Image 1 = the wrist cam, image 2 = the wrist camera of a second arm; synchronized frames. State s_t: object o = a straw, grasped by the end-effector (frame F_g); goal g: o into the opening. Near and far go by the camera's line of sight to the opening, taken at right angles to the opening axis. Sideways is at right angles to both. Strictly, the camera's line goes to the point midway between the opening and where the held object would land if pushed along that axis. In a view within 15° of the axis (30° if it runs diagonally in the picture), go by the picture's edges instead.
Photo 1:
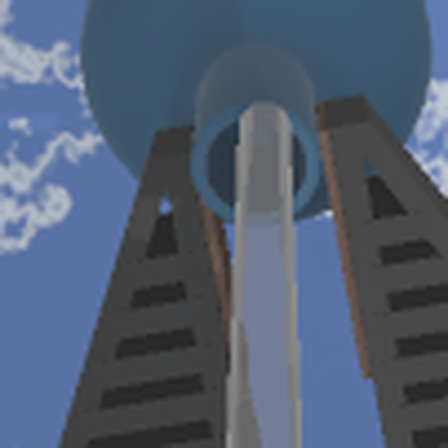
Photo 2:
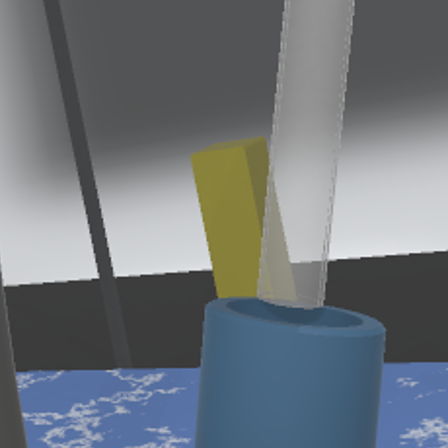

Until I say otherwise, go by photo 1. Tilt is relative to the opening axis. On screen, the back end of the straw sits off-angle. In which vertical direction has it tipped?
Down

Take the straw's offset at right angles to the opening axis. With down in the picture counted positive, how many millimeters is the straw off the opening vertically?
-4.6 mm
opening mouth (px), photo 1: [256, 166]
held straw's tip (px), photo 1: [264, 126]
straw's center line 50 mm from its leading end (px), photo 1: [264, 304]
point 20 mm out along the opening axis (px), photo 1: [256, 218]
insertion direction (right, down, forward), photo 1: [0.00, -0.28, 0.96]
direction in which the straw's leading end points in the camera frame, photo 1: [0.00, -0.34, 0.94]
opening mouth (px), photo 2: [292, 312]
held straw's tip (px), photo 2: [289, 300]
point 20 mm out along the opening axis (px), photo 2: [312, 82]
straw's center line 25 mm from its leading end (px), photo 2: [316, 24]
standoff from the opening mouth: 0.3 mm
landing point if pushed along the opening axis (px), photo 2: [289, 303]
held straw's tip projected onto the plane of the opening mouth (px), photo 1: [264, 125]

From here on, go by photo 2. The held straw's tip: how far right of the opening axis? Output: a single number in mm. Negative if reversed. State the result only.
-0.3
